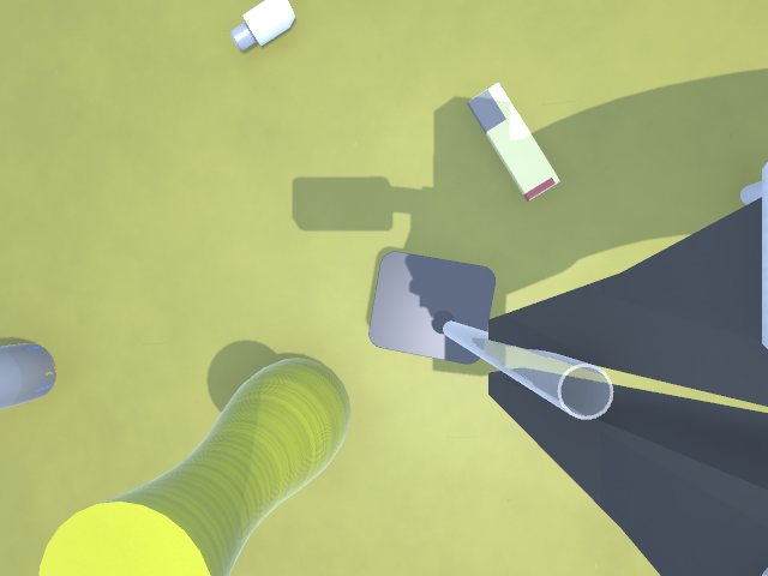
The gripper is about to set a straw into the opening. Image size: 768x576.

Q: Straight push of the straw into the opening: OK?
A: Not yet. Tilt the straw's tail end 4° left and 3° down in the image, pivoting on its tip. Then push it straight in.
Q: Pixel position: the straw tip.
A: [450, 329]
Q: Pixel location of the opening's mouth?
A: [443, 322]
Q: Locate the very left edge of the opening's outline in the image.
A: [431, 322]
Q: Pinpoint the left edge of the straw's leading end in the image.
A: [442, 329]
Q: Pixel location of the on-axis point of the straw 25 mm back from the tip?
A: [461, 333]
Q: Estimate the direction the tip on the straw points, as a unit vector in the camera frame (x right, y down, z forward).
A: [0.02, 0.03, 1.00]
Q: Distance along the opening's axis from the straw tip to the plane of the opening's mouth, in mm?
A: Can't tell exactly when looking along the axis: about 26 to 47 mm. A side view would settle it.
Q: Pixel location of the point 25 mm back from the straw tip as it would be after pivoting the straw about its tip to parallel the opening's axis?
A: [457, 337]
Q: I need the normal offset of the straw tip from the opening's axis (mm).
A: 1.4
